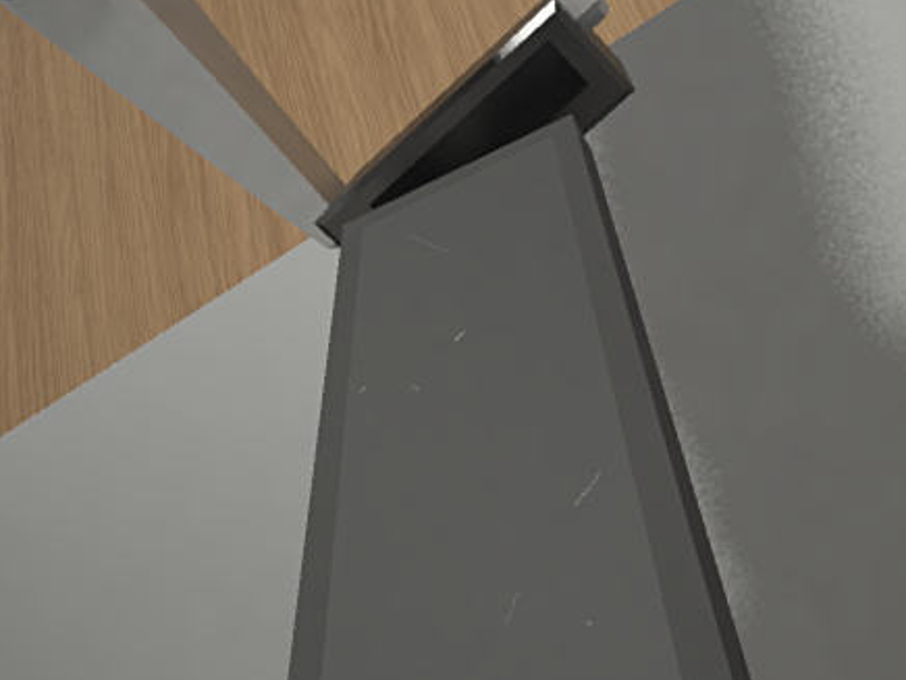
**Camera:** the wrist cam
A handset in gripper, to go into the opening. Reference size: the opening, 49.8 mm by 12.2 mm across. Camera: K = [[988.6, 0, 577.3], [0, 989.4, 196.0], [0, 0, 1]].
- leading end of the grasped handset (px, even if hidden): [467, 186]
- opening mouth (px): [477, 146]
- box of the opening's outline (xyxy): [368, 39, 590, 247]
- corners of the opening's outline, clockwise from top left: [368, 205], [548, 39], [590, 85], [410, 247]
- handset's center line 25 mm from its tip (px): [473, 266]
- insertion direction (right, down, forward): [-0.02, -0.26, 0.97]
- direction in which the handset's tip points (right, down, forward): [-0.13, -0.52, 0.84]
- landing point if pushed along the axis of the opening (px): [476, 161]
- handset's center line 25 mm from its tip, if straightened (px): [452, 225]
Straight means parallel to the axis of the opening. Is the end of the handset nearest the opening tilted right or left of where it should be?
left
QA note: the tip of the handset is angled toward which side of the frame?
Left
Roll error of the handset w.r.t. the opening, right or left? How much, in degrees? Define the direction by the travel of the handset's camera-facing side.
16° right
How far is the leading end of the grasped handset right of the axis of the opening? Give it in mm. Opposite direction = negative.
0
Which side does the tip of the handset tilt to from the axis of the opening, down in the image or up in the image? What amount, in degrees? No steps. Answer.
17° up
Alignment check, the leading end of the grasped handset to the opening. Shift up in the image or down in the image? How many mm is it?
3 mm up
